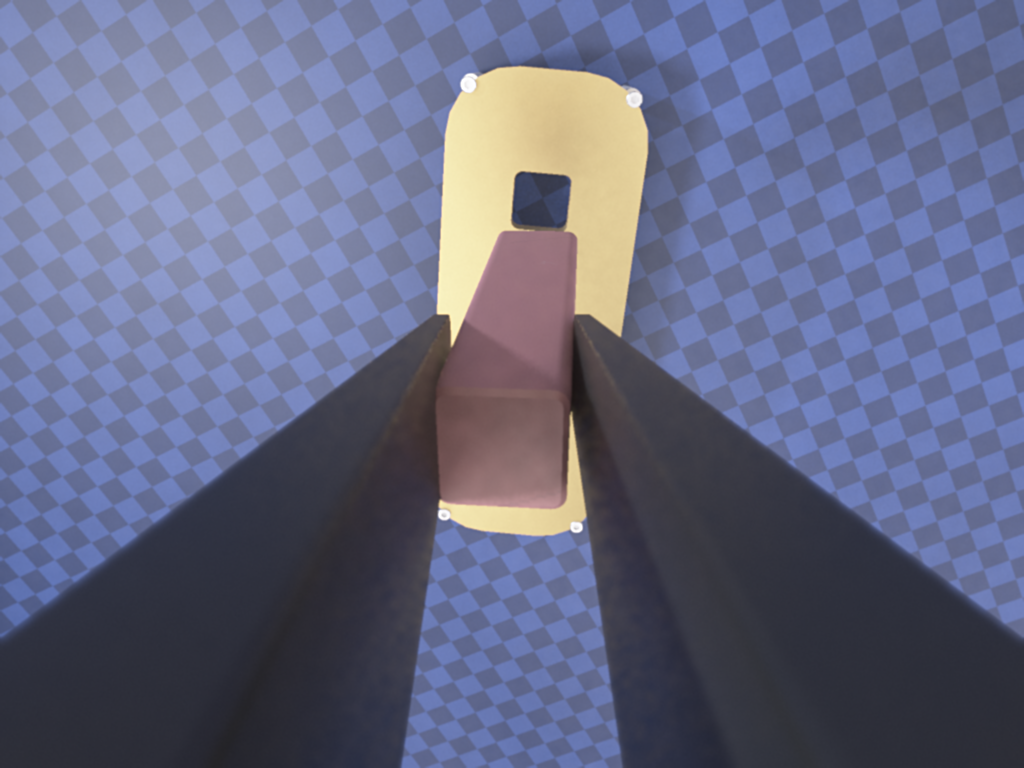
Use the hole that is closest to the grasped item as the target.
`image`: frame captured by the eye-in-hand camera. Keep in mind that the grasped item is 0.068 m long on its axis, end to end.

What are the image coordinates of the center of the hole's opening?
(541, 202)
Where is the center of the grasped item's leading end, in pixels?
(537, 269)
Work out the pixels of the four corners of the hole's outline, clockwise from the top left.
(514, 170), (573, 175), (566, 233), (509, 228)
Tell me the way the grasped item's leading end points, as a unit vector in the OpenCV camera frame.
[0.09, -0.42, 0.90]
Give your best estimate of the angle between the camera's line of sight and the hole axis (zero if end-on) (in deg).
10°
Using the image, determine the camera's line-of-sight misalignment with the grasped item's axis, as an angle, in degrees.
17°
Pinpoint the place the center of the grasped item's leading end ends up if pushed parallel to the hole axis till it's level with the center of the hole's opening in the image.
(541, 199)
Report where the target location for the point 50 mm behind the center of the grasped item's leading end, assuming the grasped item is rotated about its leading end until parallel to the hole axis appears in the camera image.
(531, 368)
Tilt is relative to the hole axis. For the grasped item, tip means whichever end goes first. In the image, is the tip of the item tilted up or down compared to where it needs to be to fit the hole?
up
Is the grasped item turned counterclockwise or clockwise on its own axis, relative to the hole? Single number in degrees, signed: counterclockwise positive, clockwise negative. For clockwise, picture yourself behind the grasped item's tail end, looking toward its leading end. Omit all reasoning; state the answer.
+5
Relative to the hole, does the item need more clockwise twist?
Yes.
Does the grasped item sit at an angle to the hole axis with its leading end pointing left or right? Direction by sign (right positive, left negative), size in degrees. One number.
+3
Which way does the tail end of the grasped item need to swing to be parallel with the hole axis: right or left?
Right
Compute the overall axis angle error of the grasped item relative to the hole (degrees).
3°
